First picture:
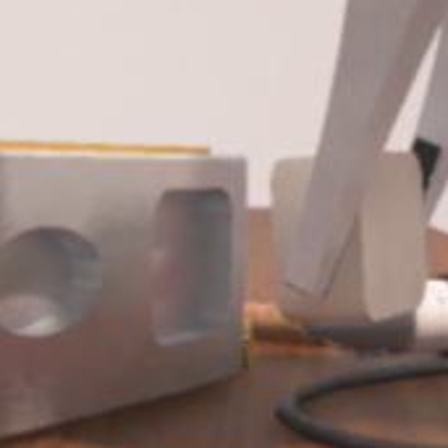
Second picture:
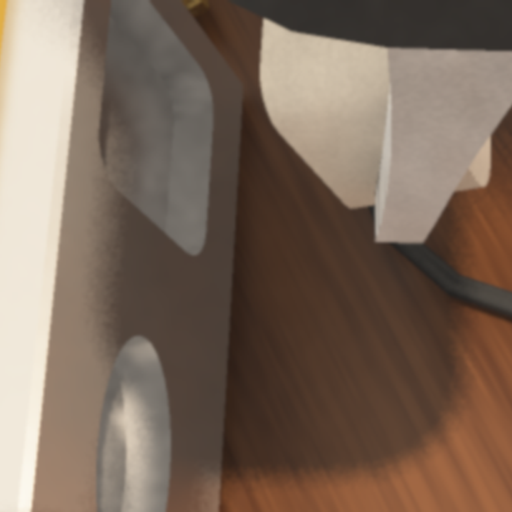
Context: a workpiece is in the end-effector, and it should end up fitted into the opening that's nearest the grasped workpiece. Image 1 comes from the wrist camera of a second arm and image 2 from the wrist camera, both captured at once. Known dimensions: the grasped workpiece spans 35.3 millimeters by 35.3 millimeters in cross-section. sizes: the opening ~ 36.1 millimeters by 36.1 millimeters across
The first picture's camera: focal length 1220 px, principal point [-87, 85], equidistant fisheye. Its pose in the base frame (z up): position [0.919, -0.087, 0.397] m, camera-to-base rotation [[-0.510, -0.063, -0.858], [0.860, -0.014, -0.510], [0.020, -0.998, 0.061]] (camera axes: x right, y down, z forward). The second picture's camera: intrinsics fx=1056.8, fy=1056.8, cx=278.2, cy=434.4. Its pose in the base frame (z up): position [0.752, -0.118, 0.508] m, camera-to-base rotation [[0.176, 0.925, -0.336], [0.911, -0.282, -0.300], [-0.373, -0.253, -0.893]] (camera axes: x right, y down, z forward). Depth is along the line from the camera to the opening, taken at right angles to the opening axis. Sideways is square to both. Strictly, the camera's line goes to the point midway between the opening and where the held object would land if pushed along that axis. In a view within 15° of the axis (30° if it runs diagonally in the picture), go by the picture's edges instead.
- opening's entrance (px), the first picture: [194, 264]
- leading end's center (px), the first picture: [310, 237]
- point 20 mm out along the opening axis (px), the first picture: [268, 269]
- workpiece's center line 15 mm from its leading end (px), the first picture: [371, 233]
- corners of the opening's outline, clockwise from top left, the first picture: [154, 189], [233, 187], [229, 331], [150, 348]
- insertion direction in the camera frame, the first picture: [-0.72, 0.03, 0.70]
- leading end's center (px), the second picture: [320, 62]
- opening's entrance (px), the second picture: [162, 122]
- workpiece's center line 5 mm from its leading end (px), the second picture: [351, 54]
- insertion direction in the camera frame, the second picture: [-0.93, 0.06, 0.37]
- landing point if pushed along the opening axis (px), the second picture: [139, 98]
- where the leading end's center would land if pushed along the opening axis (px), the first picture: [194, 231]
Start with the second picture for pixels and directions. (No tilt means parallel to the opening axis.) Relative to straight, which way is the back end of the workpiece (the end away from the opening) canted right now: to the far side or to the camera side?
Camera side
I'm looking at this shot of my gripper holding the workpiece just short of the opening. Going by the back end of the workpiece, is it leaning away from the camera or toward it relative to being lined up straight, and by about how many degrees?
Toward the camera, 5°
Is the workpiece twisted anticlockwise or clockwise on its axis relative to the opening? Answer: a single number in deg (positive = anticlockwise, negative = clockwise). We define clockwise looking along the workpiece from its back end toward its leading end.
1
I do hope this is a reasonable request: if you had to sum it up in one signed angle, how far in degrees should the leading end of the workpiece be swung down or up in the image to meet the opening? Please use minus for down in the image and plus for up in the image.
+2°
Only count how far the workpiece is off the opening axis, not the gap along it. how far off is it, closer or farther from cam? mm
closer, 6.4 mm
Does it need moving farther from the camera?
Yes.
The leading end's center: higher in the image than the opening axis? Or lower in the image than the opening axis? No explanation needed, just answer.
higher
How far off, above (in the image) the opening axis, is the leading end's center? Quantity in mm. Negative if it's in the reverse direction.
4.3
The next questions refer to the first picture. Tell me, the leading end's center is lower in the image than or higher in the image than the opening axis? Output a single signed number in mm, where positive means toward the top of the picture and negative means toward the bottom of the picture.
7.7
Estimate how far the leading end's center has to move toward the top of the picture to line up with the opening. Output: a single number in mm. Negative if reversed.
-7.7
